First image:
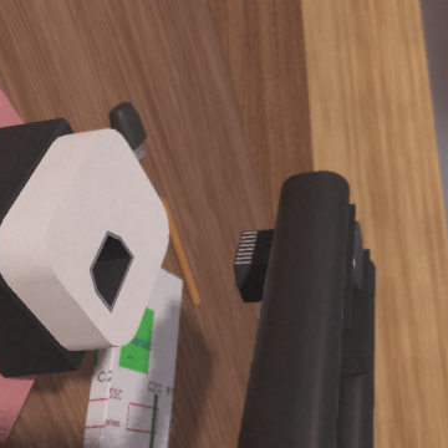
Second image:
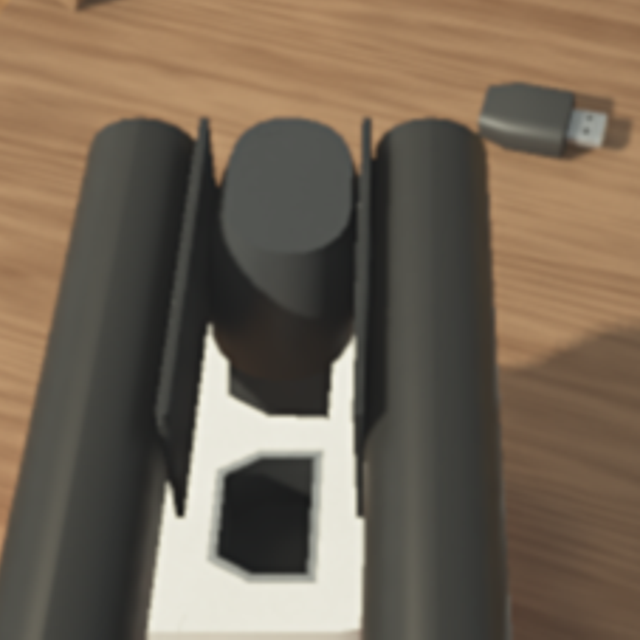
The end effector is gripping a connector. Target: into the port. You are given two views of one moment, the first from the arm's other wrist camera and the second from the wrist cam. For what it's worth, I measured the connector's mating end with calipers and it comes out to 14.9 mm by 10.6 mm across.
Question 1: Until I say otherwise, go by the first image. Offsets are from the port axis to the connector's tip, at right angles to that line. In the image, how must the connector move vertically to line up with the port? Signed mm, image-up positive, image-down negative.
+2.7 mm
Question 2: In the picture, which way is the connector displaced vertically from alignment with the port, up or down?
Down
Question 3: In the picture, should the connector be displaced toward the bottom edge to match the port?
No
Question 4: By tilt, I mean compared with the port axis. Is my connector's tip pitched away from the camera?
No.
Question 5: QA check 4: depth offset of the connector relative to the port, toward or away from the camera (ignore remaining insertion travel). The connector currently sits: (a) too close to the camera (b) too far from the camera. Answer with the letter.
b
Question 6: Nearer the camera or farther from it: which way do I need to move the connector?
Nearer the camera.
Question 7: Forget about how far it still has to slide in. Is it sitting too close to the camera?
No
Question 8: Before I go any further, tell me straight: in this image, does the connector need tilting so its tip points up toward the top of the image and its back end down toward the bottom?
No
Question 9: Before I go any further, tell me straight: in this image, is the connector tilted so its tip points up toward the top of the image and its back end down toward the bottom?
Yes
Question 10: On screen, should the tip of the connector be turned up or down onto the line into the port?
down
